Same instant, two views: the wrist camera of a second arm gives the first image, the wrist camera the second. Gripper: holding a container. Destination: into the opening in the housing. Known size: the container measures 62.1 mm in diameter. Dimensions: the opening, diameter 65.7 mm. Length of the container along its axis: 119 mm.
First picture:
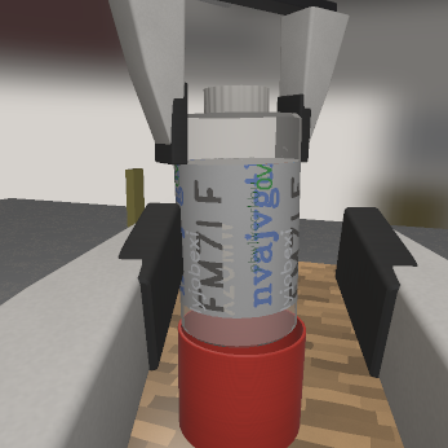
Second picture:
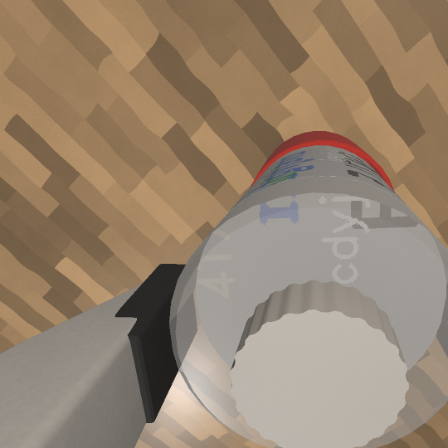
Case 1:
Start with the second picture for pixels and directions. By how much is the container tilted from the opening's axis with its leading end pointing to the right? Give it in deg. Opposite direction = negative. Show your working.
Leading end at [318, 219]
50 mm back along its center line: [318, 256]
If it were straight, that would be at [322, 259]
The difference has a component of 4.1 px to the left
At about 3.03 px/mm, that's 4.1 / 3.03 = 1.4 mm
Its back end leans asin(1.4 / 50) = 2° that way, so its leading end points to the right
Answer: +2
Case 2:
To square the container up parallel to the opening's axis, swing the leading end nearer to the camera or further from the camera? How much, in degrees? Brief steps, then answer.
If it were straight, the container would be seen about 15° from end-on
It's seen about 14° from end-on
Its back end leans 15 - 14 = 1° nearer to the camera, so its leading end points further from the camera
Answer: 1 degree nearer
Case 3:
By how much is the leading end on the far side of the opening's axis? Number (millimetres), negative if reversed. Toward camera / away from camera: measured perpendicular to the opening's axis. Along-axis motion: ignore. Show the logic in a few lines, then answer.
The second picture: leading end at [318, 219], opening at [320, 222]
The first picture: leading end at [239, 321], opening at [241, 324]
Let g be the gap along the axis, d the offset away from the second picture's camera, and s the offset to the right in the second picture
s ≈ -0.6 mm
In the second picture it looks -1.3 mm out along the axis: 0.27 g + 0.96 d + 0.01 s = -1.3
In the first picture it looks 1.4 mm out along the axis: 0.9 g - 0.31 d + 0.29 s = 1.4
Solving: g = 1.2 mm, d = -1.7 mm
Answer: -1.7
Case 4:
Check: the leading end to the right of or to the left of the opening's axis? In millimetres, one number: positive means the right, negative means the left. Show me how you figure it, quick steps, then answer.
Leading end at [318, 219], opening at [320, 222]
Gap along the axis ≈ 1.2 mm
Pushed straight in, it lands at [318, 218]
Its miss has a component of 1.5 px to the left
Scale that way ≈ 2.24 px/mm
Offset = 1.5 / 2.24 = 0.7 mm
Answer: -0.7
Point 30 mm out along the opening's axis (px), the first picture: [243, 271]
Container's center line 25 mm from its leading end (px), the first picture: [238, 277]
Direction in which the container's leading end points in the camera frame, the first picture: [0.01, 0.97, 0.24]
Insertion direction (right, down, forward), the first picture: [-0.02, 0.97, 0.24]
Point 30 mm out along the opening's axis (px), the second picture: [322, 243]
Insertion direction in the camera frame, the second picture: [0.03, -0.45, 0.89]
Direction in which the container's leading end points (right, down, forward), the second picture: [0.07, -0.43, 0.90]
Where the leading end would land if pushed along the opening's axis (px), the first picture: [238, 323]
